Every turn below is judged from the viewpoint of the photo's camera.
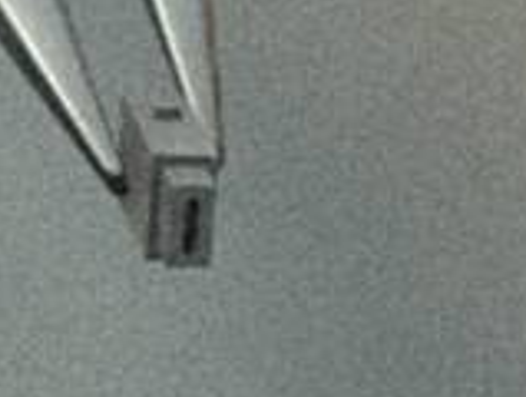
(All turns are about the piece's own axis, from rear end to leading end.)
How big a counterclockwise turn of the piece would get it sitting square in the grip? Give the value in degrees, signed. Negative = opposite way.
19.3
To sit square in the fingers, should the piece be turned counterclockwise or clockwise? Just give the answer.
counterclockwise
